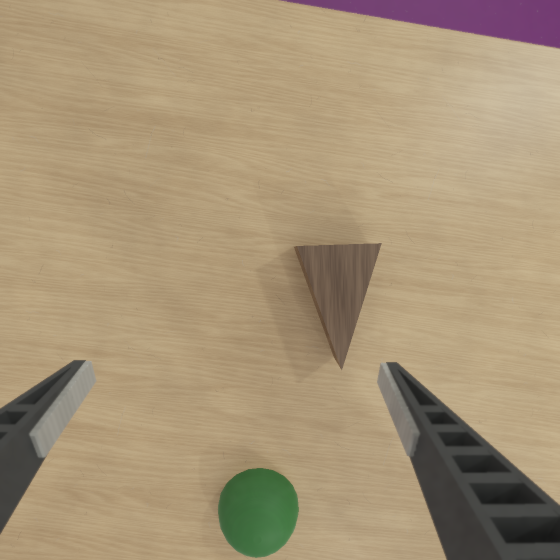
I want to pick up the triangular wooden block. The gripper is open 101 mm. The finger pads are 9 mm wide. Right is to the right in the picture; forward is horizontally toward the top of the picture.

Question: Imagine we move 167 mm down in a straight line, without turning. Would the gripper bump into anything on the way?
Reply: Yes
